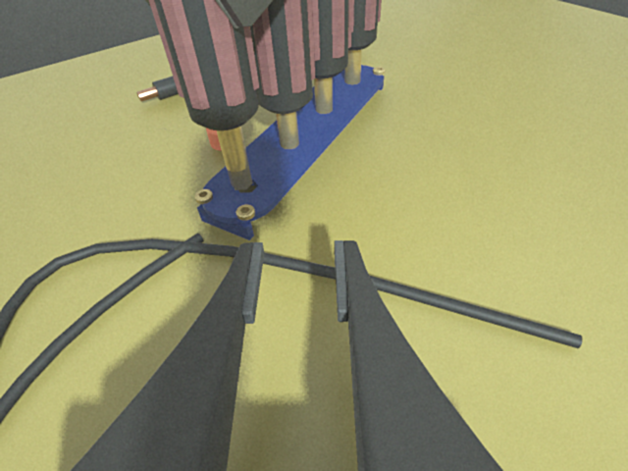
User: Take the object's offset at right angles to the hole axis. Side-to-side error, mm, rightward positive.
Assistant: -1.8 mm
